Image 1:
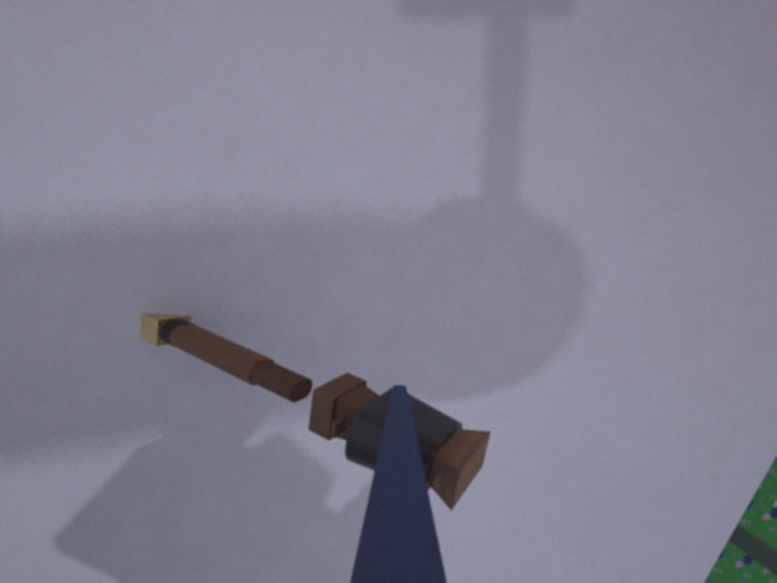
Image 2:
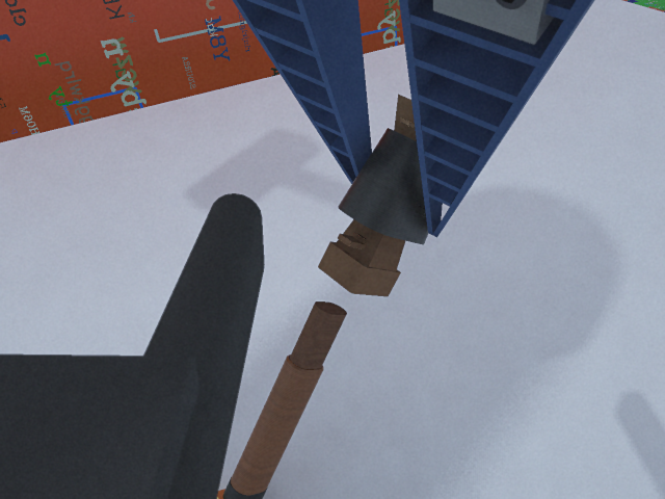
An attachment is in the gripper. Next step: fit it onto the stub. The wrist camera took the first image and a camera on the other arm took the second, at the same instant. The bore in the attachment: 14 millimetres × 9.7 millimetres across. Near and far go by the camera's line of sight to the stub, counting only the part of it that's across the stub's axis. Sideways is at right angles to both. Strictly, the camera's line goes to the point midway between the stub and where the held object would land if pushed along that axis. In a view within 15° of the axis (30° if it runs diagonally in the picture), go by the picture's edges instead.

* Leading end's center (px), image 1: [328, 400]
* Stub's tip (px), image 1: [301, 390]
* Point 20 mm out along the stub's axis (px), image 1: [341, 409]
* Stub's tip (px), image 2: [331, 308]
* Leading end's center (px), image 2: [353, 282]
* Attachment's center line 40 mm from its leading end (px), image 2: [409, 174]
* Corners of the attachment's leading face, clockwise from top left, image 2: [315, 266], [354, 272], [389, 297], [351, 294]
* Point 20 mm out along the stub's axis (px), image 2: [355, 255]
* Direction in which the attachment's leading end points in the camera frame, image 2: [-0.44, 0.87, 0.22]
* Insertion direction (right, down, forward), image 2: [-0.40, 0.89, 0.23]
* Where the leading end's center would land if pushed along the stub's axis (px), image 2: [340, 310]
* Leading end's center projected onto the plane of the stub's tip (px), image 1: [307, 390]

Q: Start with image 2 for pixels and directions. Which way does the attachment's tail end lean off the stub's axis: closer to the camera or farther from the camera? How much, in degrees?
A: 0°

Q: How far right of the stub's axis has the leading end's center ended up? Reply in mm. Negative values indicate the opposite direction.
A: 3

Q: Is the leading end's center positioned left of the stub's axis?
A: No

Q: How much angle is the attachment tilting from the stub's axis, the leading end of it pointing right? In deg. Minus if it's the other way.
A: -2

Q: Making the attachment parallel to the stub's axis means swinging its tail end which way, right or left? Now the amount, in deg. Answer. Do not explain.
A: Left, 2°

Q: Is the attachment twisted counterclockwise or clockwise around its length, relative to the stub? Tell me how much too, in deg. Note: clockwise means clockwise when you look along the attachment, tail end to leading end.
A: Counterclockwise, 3°

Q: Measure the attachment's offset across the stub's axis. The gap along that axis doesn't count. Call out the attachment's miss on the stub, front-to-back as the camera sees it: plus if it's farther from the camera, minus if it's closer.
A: +2 mm

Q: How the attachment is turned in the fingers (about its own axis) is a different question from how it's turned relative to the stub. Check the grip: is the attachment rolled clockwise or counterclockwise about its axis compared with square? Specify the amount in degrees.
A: Clockwise, 15°

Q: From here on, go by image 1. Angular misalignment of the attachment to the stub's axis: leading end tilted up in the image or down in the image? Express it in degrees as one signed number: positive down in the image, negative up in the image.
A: 0
